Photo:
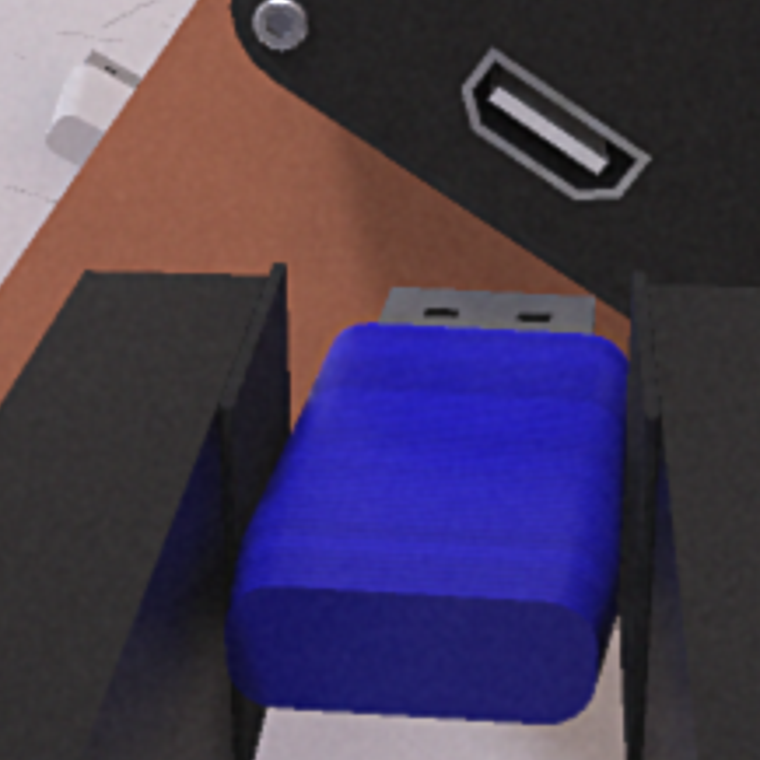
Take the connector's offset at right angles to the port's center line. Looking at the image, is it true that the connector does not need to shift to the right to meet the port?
No

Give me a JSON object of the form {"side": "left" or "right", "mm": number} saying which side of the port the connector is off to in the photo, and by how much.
{"side": "left", "mm": 3}

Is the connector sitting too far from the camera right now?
Yes

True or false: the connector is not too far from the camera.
False

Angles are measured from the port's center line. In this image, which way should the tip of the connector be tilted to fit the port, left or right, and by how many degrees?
Left, 4 degrees

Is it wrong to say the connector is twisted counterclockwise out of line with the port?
No

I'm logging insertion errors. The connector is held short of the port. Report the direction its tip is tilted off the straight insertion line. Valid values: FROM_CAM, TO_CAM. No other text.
FROM_CAM

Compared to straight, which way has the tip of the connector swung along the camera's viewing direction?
Away from the camera

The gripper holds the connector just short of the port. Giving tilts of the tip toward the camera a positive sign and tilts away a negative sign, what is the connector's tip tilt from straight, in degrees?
-2°
